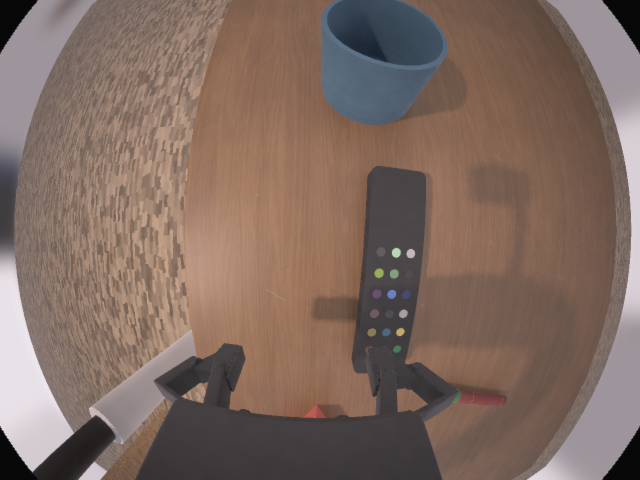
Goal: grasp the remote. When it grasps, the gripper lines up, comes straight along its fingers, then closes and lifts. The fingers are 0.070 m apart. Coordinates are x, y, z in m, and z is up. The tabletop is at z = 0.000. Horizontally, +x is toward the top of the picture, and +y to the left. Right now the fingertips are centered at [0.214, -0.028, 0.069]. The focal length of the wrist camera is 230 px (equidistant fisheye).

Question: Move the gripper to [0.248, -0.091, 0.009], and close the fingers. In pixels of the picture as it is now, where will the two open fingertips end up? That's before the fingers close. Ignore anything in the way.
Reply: [344, 276] and [427, 274]

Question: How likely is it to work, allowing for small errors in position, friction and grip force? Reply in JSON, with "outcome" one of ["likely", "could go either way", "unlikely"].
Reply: {"outcome": "likely"}

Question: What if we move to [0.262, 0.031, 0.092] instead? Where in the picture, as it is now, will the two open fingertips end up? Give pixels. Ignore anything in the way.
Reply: [127, 271] and [240, 280]

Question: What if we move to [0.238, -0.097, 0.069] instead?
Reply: [366, 316] and [473, 306]
